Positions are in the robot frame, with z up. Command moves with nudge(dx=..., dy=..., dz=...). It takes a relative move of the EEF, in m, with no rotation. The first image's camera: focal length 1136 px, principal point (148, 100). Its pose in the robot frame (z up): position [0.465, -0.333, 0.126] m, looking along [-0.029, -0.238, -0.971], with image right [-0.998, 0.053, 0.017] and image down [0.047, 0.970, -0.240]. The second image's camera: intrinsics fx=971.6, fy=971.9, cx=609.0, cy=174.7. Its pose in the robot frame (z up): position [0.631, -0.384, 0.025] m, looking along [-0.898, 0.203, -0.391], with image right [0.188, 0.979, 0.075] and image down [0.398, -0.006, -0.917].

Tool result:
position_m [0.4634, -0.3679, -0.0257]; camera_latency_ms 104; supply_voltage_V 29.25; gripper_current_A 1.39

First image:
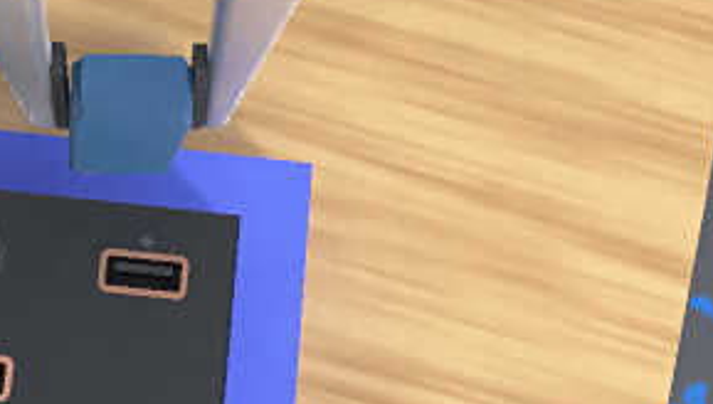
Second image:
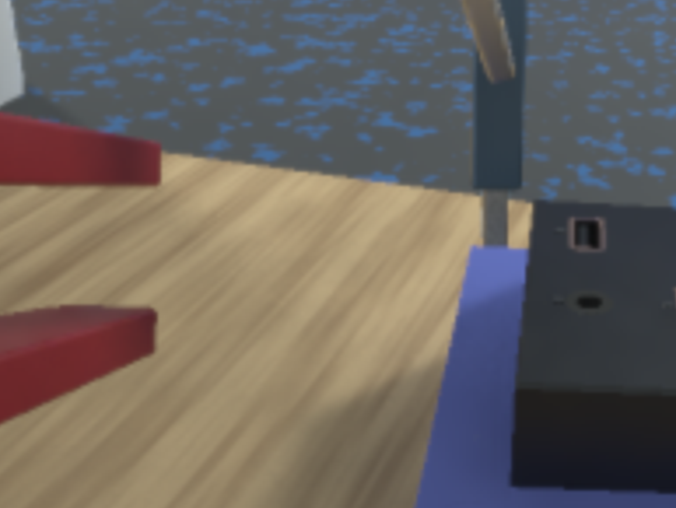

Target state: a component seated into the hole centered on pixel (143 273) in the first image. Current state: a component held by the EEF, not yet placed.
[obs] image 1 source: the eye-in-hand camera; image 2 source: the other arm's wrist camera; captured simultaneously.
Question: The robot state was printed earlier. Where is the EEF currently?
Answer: [0.4634, -0.3679, -0.0257]

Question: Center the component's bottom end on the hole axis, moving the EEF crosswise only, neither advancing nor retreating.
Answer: nudge(dx=-0.0036, dy=0.0188, dz=0.0000)

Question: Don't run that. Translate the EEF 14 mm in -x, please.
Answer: nudge(dx=-0.0140, dy=0.0000, dz=0.0000)
